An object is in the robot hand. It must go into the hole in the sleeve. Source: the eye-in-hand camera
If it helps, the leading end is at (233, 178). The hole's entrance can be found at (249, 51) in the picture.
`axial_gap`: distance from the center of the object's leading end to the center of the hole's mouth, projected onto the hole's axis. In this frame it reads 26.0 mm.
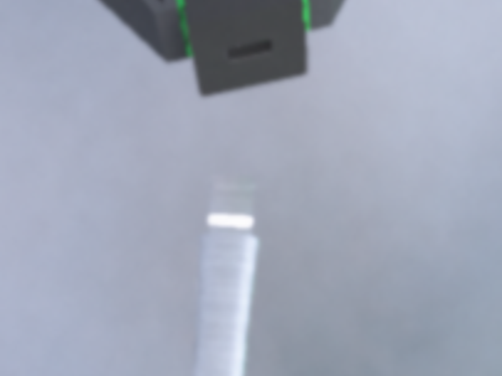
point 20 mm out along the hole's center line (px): (263, 149)
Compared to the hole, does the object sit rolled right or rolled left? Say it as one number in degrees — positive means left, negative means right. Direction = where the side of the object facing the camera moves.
-10
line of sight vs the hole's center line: 39°
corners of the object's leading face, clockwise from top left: (212, 174), (254, 177), (254, 181), (212, 179)
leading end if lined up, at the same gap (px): (268, 180)
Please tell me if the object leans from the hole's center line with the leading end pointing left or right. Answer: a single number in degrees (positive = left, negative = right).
-11
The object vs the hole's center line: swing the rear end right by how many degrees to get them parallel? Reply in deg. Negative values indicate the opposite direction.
11
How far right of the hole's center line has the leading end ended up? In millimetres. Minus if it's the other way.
-4.8
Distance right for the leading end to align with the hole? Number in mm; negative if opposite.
4.8
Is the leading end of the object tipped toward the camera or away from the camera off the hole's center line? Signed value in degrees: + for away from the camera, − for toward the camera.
-14
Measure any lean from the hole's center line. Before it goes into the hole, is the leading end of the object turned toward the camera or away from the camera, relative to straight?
toward
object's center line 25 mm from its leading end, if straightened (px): (252, 327)
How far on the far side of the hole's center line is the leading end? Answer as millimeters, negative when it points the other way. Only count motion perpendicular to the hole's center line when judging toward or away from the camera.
-1.7
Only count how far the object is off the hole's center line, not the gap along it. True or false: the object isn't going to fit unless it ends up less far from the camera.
False
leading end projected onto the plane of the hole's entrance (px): (217, 48)
